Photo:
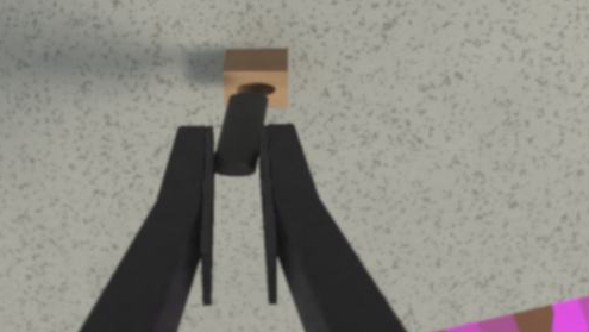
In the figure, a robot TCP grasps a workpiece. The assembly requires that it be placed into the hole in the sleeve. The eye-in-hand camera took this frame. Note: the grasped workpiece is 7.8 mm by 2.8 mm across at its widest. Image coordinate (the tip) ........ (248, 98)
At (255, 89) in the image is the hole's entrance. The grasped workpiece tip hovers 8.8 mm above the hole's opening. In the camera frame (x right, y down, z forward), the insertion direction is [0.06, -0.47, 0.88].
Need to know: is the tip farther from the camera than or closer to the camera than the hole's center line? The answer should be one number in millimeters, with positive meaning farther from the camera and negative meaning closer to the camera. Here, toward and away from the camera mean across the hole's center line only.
-2.1

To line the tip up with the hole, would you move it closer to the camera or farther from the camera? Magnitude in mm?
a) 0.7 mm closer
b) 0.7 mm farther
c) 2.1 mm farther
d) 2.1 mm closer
c

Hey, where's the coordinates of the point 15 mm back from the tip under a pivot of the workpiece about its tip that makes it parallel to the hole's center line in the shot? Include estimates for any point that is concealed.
(246, 133)

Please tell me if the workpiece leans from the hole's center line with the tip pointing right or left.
Right

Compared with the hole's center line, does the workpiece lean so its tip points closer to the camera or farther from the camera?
Closer

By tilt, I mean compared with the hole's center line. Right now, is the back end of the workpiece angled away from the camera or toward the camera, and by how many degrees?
Away from the camera, 4 degrees

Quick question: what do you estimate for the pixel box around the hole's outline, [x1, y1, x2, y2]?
[236, 82, 275, 96]

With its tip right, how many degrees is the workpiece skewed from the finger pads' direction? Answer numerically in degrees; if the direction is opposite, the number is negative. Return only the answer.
+7

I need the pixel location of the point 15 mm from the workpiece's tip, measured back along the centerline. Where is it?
(240, 138)

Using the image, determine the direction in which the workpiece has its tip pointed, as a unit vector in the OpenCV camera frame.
[0.13, -0.53, 0.84]

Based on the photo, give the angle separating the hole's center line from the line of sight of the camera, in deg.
25

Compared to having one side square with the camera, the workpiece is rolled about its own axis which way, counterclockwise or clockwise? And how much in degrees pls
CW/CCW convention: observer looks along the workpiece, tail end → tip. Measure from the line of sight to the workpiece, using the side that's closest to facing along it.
12 degrees counterclockwise

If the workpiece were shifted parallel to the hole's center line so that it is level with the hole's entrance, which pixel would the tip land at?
(250, 79)
